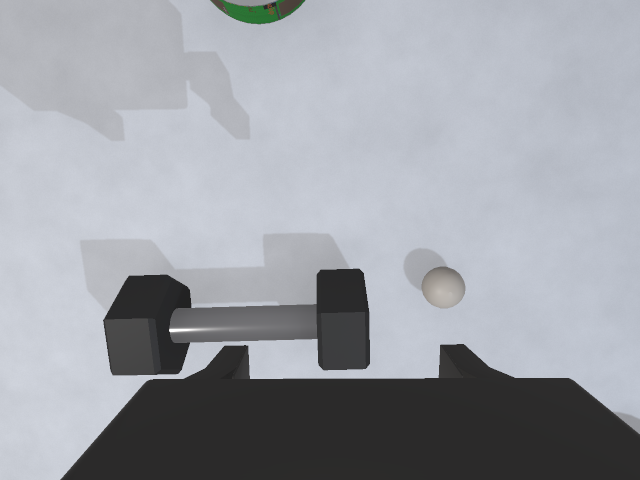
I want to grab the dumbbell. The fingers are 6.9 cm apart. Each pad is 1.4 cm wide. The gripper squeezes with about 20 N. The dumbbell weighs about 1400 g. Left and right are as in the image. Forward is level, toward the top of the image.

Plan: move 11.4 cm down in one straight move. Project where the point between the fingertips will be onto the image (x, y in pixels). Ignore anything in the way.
(334, 277)

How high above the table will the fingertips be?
3.7 cm

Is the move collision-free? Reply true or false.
true

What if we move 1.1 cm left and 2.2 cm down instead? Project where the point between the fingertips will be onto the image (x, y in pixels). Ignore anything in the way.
(315, 336)

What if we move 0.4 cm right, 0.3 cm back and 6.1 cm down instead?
(344, 309)

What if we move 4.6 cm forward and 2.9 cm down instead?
(341, 227)

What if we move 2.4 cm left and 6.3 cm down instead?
(293, 302)

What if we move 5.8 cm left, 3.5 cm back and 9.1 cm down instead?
(242, 340)
